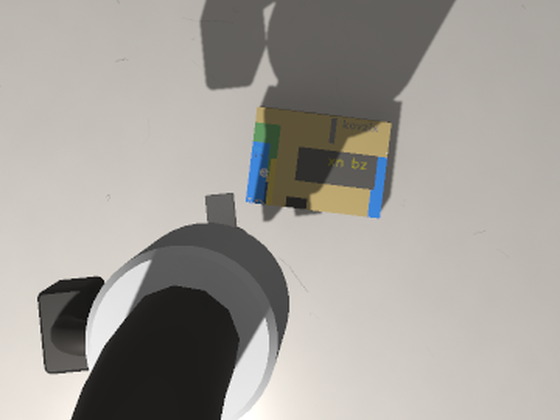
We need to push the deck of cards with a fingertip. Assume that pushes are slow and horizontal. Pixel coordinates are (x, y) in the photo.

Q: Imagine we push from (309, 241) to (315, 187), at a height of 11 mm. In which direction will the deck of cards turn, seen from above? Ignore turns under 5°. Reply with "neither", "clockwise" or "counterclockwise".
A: neither
